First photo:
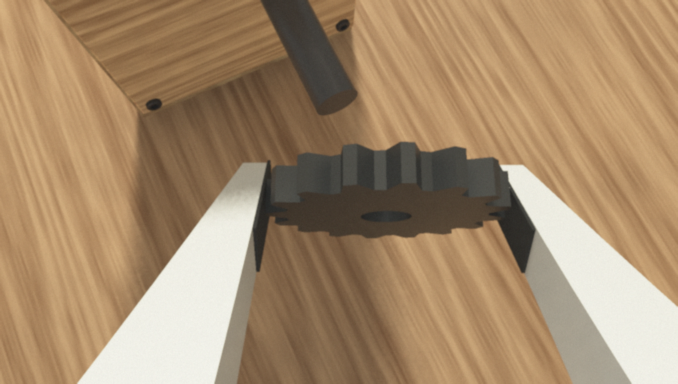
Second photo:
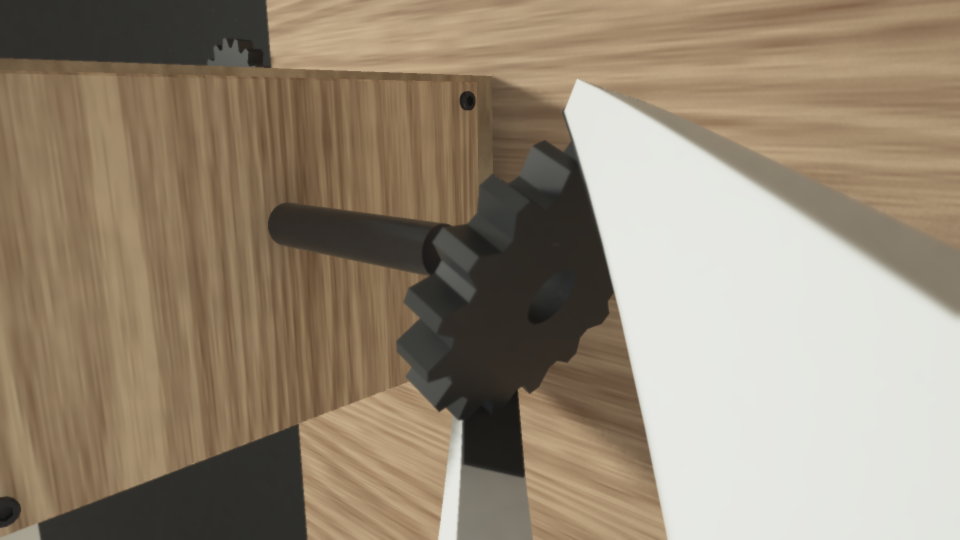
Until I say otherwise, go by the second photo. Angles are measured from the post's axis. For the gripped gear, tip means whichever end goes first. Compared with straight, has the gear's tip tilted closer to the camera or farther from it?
Closer to the camera.
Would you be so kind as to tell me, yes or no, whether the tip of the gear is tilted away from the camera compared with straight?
No
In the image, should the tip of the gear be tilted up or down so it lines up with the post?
down
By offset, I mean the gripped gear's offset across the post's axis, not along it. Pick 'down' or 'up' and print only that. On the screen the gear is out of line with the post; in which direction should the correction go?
up
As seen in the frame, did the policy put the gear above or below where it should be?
Below
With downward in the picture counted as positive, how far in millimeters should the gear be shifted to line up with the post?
-1.2 mm
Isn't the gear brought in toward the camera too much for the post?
Yes
